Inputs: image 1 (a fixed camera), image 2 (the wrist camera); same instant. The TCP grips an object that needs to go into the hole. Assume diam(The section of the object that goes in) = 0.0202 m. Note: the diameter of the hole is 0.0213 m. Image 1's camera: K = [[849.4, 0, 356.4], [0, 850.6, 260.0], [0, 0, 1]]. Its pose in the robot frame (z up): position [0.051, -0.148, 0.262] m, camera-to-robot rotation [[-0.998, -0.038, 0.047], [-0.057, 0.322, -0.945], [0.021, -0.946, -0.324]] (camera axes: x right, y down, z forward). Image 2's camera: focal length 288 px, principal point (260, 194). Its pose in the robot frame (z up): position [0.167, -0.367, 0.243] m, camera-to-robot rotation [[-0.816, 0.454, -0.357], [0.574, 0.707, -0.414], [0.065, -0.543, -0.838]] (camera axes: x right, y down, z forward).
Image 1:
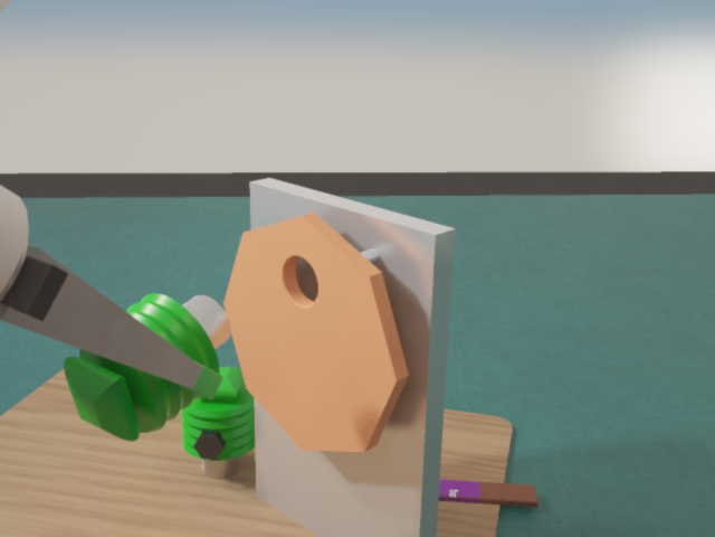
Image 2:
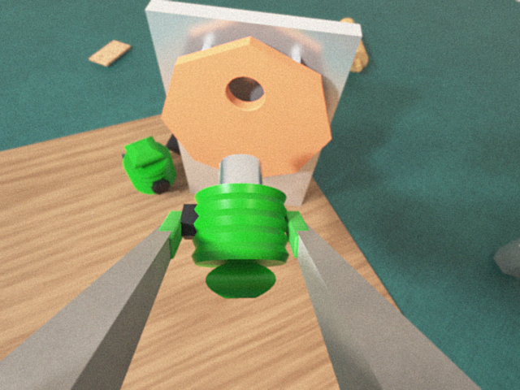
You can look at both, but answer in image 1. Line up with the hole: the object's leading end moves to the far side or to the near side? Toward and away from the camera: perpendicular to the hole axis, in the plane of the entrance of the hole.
Far side
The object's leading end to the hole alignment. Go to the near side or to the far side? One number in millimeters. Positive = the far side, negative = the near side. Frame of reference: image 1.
3.5
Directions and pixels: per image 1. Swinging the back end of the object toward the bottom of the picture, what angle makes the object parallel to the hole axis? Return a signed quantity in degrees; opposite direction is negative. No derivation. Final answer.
-16
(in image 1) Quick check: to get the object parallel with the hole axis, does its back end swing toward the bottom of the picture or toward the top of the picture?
Up
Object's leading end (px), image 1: (211, 317)
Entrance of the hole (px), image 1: (299, 281)
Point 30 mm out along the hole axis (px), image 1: (242, 299)
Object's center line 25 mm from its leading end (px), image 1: (162, 353)
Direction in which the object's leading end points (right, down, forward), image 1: [0.58, -0.47, 0.67]
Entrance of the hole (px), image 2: (245, 94)
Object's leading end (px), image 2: (241, 163)
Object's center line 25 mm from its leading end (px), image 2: (241, 215)
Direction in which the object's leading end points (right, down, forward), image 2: [-0.02, -0.94, 0.33]
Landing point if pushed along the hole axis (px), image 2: (253, 97)
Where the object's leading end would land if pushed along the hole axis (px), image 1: (306, 286)
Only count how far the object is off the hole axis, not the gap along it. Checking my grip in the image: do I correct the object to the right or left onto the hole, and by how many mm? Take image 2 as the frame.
Left, 4.5 mm
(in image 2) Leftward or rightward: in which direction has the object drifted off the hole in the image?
Rightward
